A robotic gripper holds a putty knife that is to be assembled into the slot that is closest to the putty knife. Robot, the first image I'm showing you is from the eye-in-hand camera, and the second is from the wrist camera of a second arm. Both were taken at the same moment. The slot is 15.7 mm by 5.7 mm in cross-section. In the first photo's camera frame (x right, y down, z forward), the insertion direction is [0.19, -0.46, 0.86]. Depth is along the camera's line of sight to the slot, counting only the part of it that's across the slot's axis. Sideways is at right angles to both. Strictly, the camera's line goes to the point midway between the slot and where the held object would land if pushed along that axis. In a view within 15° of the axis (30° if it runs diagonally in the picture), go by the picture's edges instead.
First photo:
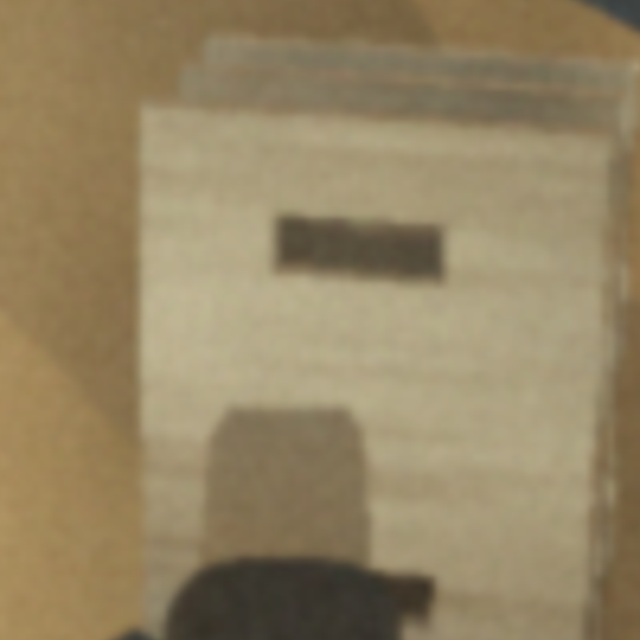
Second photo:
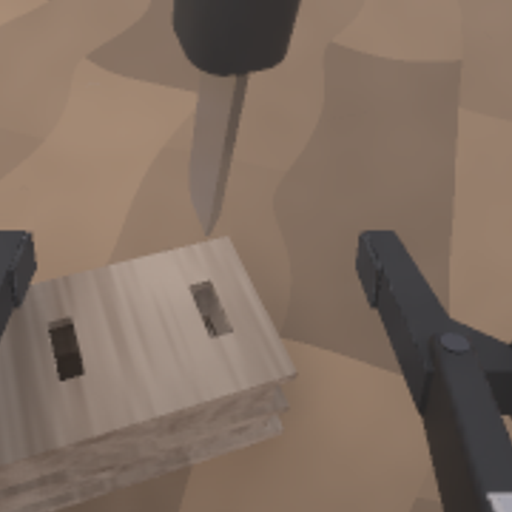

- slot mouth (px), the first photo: (358, 250)
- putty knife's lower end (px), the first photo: (288, 410)
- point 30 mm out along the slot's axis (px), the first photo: (291, 360)
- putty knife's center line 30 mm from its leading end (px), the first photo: (285, 563)
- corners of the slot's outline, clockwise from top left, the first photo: (272, 213), (446, 226), (444, 287), (271, 273)
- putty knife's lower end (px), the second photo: (200, 216)
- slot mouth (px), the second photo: (210, 308)
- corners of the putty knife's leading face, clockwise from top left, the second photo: (190, 198), (194, 197), (210, 234), (205, 236)
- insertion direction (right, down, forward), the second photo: [-0.03, 0.71, 0.71]
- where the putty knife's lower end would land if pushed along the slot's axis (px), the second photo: (196, 312)
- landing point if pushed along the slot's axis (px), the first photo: (360, 286)

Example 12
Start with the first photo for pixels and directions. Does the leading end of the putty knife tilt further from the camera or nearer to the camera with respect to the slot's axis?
further

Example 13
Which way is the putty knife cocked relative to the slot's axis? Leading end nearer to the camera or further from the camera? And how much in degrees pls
further, 5°

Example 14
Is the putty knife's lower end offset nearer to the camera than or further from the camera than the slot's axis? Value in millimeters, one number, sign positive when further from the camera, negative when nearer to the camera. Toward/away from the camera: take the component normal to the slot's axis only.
2.9

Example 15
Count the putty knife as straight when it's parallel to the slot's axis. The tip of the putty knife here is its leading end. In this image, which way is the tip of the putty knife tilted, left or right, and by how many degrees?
Left, 10 degrees

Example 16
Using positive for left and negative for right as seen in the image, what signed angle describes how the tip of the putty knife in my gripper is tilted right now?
10°

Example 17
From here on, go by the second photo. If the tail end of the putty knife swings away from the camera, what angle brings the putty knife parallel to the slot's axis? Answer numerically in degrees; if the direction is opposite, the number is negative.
10

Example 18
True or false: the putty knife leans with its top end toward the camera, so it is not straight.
True

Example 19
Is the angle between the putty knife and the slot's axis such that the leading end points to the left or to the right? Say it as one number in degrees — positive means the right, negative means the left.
-4
